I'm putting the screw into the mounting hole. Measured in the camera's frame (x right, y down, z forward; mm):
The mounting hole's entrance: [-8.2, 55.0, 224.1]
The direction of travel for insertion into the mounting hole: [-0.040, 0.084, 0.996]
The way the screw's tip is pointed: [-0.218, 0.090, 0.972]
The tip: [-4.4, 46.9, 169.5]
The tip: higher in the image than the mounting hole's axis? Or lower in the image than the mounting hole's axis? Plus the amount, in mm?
higher, 3 mm
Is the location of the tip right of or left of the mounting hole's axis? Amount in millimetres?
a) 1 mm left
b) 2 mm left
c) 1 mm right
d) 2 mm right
d
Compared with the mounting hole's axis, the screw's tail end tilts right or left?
right
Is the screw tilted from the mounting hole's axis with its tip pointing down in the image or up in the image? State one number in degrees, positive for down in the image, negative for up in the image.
0
